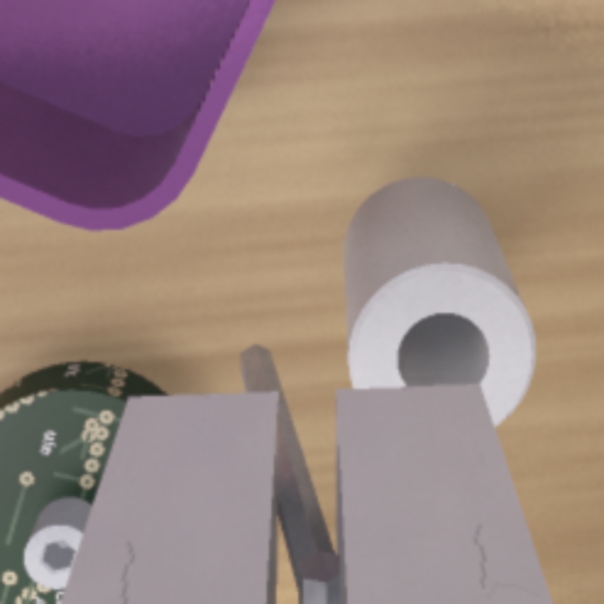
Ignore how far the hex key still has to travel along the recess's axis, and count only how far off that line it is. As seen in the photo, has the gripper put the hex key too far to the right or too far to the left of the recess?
It has put it too far to the right.
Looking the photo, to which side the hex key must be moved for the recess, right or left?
Left
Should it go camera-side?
No.
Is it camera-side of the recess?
Yes.
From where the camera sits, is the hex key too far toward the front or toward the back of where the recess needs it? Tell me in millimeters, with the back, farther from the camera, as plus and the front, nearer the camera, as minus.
-39.4 mm
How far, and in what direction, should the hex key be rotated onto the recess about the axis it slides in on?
16 degrees clockwise
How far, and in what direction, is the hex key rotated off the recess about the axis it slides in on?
16 degrees counterclockwise
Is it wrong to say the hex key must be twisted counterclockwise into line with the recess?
Yes
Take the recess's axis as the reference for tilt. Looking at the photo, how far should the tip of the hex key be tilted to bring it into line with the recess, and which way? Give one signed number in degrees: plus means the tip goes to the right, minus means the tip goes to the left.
11°
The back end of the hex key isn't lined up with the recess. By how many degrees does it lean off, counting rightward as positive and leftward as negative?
+11°
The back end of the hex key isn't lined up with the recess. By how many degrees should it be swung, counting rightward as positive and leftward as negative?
-11°
